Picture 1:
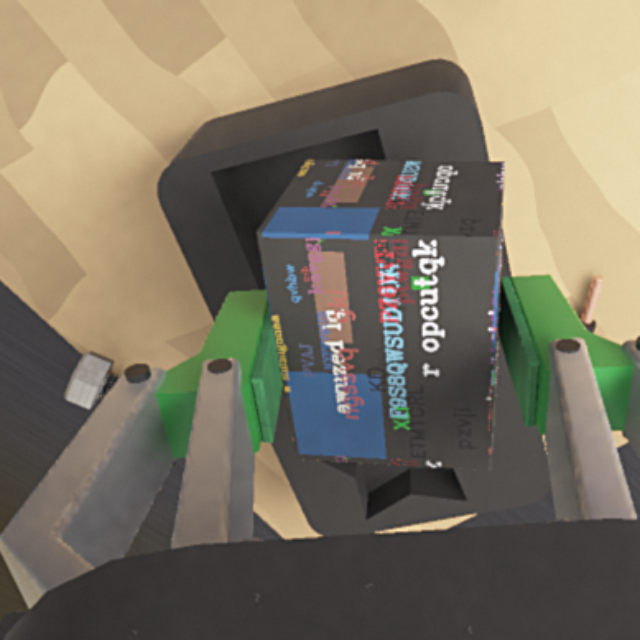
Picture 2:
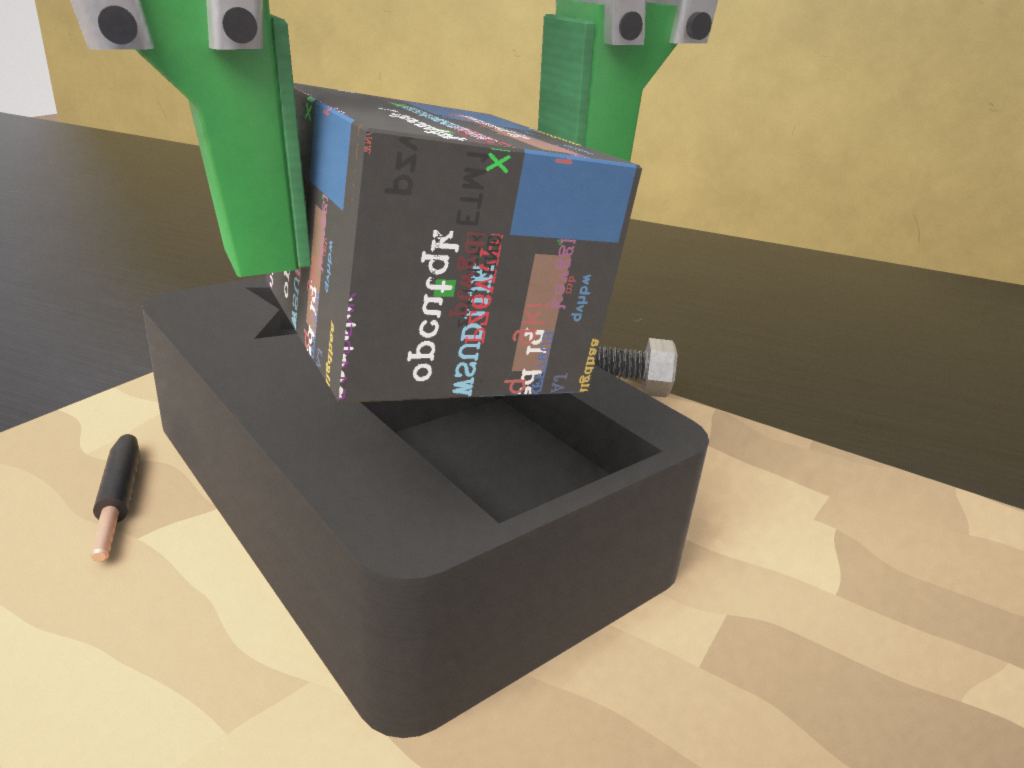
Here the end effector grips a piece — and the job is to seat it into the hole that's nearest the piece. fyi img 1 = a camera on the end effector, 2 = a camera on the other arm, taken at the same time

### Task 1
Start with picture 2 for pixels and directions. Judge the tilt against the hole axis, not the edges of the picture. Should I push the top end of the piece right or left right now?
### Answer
Left
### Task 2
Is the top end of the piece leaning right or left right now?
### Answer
Right
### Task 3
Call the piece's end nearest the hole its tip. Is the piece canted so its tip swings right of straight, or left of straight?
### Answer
Left
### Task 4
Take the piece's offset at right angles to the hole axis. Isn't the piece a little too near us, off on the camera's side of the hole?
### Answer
Yes
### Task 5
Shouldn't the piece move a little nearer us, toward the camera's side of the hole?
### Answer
No
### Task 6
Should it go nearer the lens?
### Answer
No
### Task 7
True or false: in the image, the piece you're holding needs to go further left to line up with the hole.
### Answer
False
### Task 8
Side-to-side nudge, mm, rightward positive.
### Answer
20 mm
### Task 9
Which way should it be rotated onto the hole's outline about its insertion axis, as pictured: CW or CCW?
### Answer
CCW
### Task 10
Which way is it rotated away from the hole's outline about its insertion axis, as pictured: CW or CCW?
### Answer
CW
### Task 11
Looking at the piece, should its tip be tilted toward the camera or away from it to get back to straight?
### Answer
away
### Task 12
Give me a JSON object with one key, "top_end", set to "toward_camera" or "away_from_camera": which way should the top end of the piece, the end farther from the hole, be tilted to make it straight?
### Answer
{"top_end": "toward_camera"}
